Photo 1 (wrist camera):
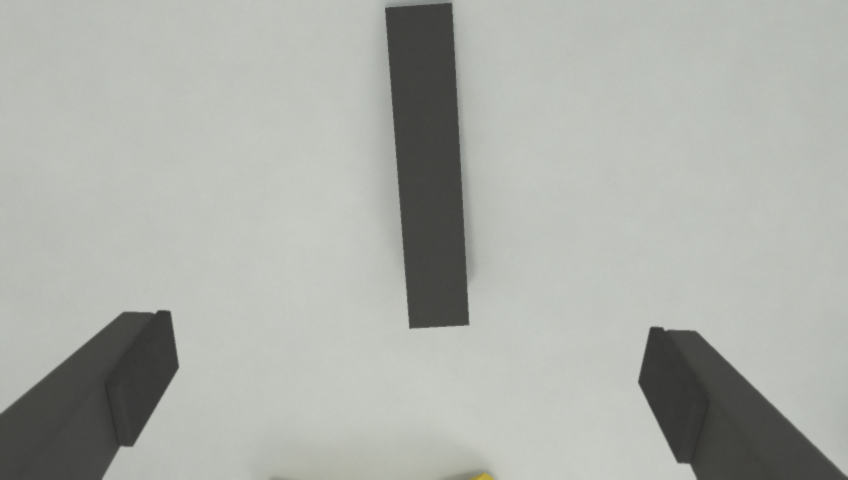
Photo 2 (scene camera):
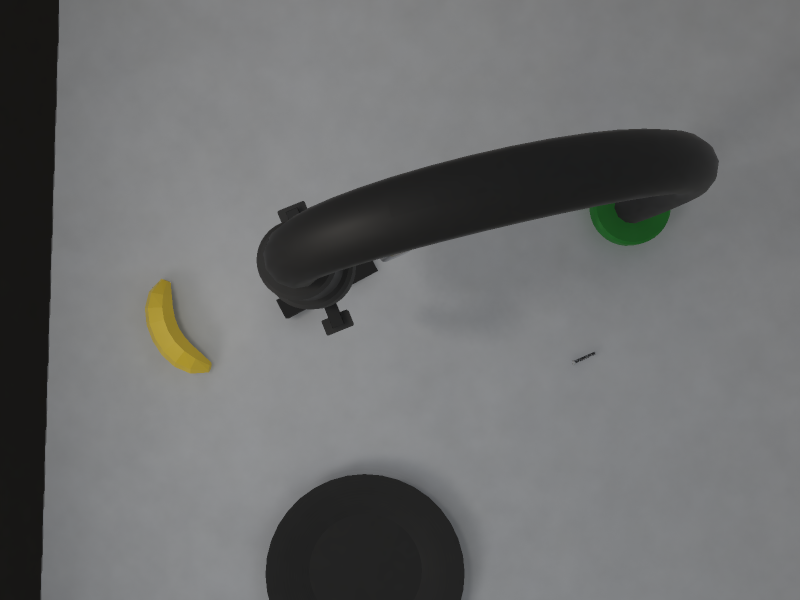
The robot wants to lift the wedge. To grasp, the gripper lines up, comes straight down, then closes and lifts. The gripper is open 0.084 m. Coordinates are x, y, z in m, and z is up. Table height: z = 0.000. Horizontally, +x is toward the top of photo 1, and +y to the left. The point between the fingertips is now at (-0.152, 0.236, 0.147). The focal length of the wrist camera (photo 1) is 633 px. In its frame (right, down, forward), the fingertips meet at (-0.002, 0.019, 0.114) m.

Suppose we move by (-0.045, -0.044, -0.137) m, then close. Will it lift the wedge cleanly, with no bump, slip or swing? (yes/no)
no
